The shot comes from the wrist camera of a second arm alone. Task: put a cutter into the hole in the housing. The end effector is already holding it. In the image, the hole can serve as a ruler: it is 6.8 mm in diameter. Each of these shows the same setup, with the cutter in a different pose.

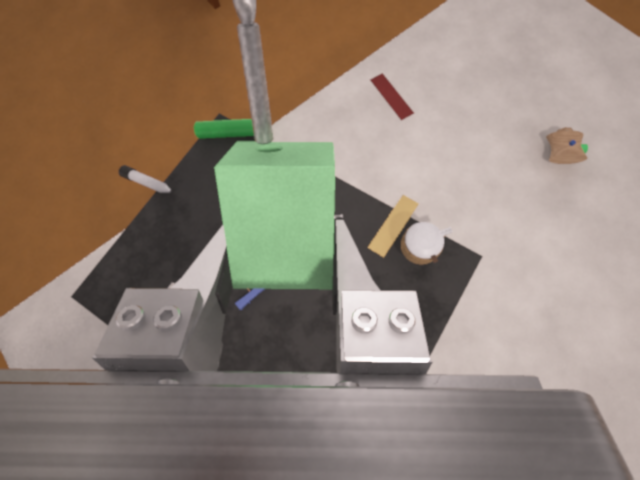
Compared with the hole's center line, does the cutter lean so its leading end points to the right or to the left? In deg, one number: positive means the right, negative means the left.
+4

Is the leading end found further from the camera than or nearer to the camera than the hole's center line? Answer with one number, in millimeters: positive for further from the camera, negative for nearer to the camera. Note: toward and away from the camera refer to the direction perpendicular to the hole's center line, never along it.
-2
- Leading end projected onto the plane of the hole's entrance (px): (265, 150)
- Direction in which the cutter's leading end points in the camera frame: [0.04, 0.81, 0.58]

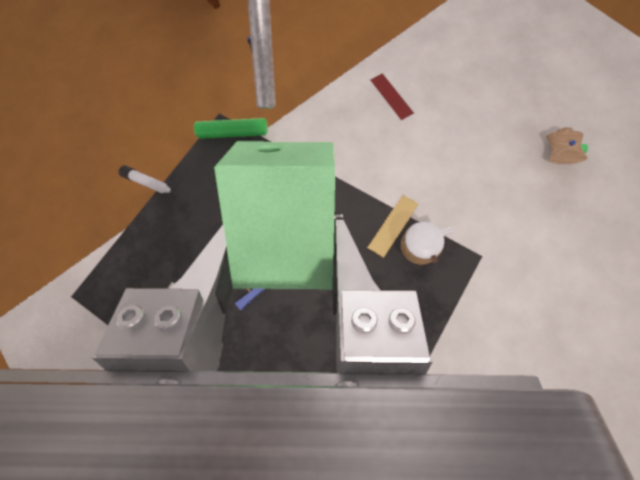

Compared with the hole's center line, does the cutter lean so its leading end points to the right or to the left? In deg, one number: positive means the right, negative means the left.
0

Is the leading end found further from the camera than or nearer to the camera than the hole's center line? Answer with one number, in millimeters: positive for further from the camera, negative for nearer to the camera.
0
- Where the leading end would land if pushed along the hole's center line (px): (269, 148)
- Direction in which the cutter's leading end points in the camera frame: [0.00, 0.87, 0.49]
